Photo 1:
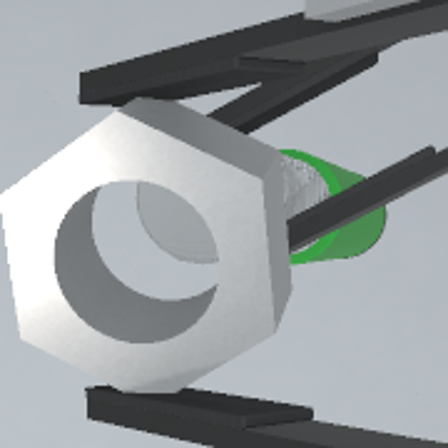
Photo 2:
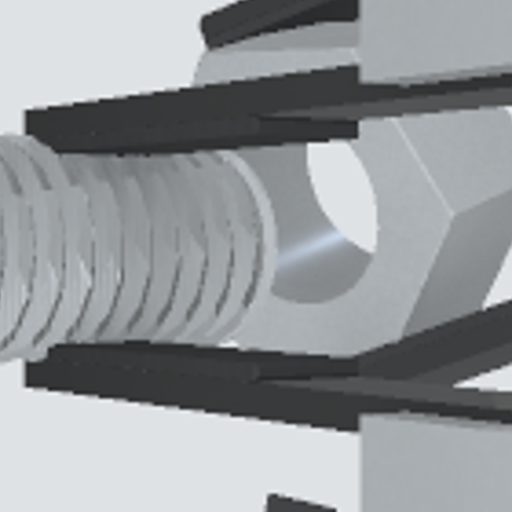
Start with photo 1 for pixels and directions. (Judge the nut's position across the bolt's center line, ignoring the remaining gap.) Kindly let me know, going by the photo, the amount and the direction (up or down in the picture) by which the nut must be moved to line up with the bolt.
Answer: Up, 5.5 mm
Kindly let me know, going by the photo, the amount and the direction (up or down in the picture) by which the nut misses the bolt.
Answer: Down, 5.5 mm
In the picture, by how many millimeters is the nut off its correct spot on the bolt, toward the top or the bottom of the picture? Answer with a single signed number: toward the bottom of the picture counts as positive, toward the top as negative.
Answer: +5.5 mm
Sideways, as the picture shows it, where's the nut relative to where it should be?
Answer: Too far left
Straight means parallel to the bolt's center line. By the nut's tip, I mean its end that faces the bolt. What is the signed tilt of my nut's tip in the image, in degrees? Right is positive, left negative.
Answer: -3°
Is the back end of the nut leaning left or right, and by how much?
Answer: Right, 3°
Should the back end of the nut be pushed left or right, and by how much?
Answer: Left, 3°
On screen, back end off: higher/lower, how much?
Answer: Lower, 15°
